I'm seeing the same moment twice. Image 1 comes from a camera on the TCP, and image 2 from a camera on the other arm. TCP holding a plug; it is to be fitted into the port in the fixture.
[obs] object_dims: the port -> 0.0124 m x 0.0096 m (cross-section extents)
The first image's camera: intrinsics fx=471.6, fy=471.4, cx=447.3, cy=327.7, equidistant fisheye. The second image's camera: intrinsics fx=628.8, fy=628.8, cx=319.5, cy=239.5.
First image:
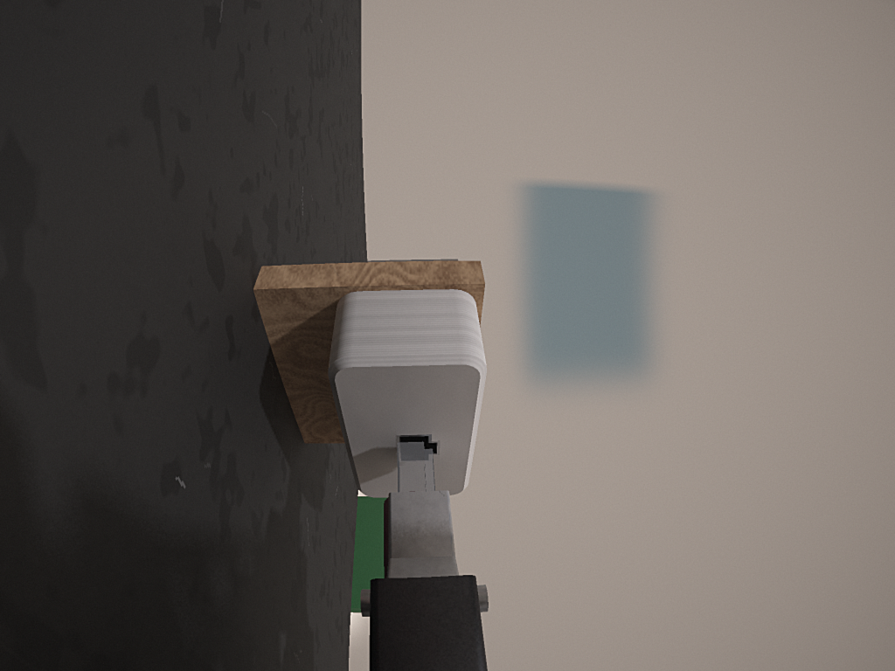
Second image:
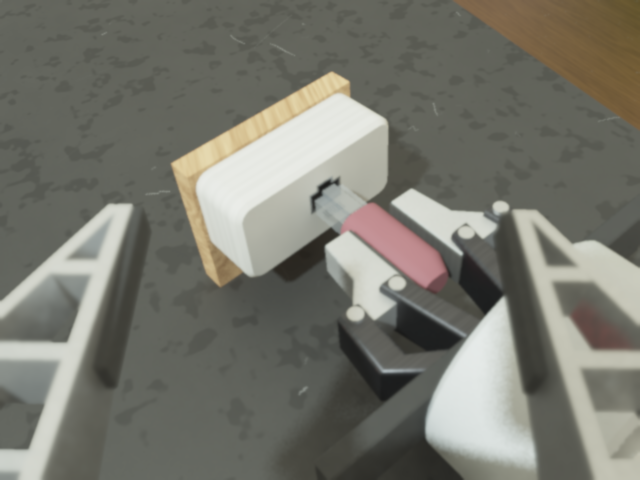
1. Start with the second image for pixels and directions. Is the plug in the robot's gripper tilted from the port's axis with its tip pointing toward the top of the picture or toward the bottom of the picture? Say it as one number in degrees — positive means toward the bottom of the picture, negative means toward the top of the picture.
-2
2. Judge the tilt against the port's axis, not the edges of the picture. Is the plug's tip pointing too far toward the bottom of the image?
No
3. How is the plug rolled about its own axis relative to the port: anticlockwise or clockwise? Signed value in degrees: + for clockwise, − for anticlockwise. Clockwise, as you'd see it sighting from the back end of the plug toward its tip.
0
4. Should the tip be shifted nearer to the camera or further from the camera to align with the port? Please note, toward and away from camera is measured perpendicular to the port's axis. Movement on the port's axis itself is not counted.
Nearer
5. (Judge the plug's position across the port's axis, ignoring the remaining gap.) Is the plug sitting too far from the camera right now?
Yes
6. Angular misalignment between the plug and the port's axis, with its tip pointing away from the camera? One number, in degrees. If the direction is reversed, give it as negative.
1
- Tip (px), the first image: [411, 454]
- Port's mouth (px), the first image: [414, 448]
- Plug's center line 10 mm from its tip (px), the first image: [412, 487]
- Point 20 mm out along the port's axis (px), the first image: [417, 519]
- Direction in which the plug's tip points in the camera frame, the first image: [-0.07, -0.67, 0.74]
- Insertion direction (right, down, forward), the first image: [-0.07, -0.70, 0.71]
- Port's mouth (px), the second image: [325, 195]
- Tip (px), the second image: [328, 199]
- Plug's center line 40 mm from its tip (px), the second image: [413, 267]
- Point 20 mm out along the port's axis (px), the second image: [367, 225]
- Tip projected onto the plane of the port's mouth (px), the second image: [325, 196]
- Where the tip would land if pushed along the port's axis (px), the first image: [411, 449]
